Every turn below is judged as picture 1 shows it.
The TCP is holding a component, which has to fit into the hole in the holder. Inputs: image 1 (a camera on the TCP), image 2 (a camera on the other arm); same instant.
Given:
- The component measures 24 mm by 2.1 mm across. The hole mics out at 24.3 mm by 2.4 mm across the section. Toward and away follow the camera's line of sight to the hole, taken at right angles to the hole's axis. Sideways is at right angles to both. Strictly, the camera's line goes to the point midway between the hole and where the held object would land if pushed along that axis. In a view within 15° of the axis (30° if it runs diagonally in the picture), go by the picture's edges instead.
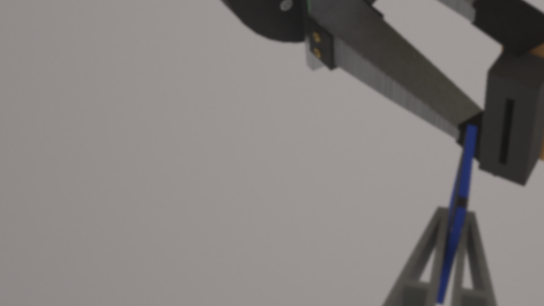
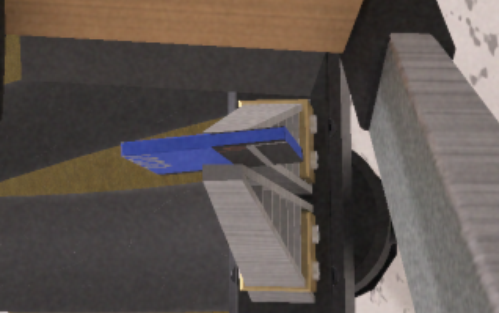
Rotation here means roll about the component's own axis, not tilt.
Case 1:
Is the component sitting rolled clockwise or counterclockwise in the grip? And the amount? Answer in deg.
Clockwise, 5 degrees
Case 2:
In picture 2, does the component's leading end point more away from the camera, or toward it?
Toward
